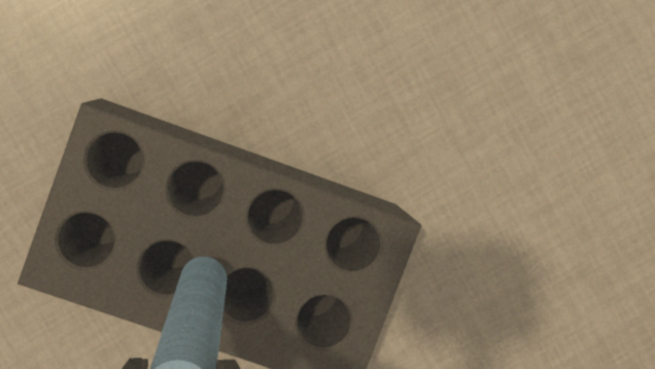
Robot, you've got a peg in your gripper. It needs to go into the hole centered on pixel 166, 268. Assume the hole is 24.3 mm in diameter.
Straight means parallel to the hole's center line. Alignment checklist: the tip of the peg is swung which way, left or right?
right
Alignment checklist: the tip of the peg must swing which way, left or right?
left
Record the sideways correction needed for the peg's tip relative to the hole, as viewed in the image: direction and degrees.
Left, 2.9°
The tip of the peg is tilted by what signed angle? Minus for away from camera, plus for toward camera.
+1.7°
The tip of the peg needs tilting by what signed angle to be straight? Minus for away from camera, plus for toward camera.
-1.7°
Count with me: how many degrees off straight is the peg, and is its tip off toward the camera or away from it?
1.7 degrees, toward the camera.
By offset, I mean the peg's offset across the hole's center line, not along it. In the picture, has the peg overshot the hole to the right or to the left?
It has overshot to the right.
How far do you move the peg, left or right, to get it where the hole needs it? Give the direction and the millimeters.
16.4 mm left
